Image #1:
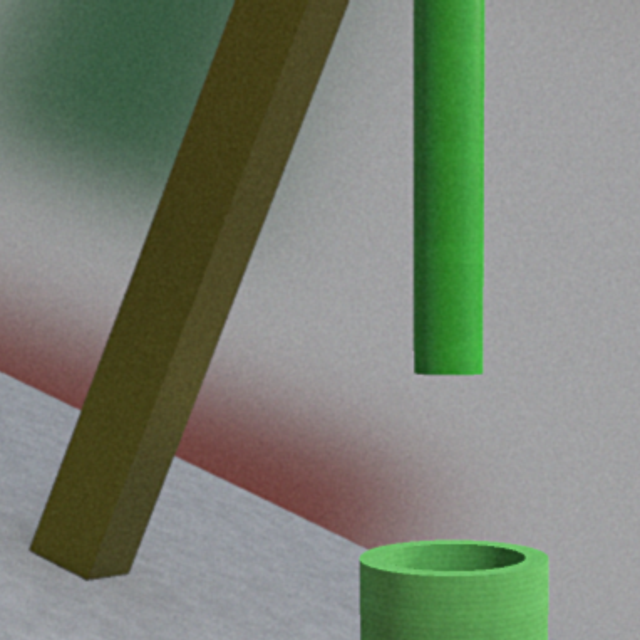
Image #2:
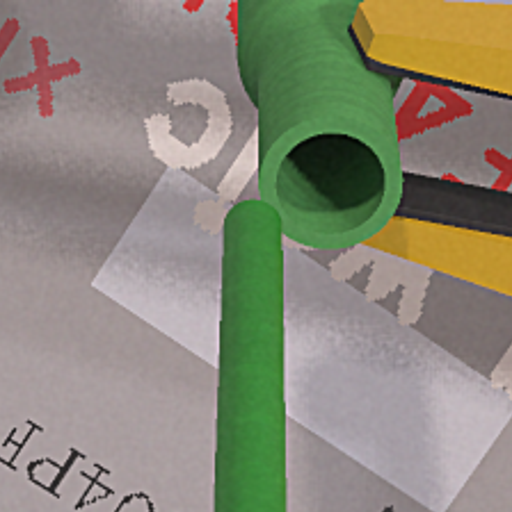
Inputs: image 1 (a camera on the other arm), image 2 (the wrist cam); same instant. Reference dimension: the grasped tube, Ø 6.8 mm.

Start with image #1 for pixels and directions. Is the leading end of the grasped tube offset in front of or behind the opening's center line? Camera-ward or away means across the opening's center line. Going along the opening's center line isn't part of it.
behind
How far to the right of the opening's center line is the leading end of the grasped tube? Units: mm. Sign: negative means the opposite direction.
-1
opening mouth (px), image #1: [454, 557]
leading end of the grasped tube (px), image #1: [448, 373]
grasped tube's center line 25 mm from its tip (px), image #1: [448, 110]
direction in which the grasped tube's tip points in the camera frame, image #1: [0.00, 0.99, 0.12]
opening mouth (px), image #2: [330, 184]
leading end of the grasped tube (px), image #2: [252, 226]
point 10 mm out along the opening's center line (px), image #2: [333, 220]
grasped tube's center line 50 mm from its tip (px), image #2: [250, 452]
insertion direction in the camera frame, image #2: [0.01, -0.58, 0.81]
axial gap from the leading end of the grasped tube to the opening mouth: 16 mm
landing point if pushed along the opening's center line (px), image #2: [252, 167]
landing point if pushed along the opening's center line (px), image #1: [448, 538]
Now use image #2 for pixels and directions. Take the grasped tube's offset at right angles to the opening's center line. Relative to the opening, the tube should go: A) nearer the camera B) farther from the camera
B
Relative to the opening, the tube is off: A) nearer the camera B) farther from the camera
A
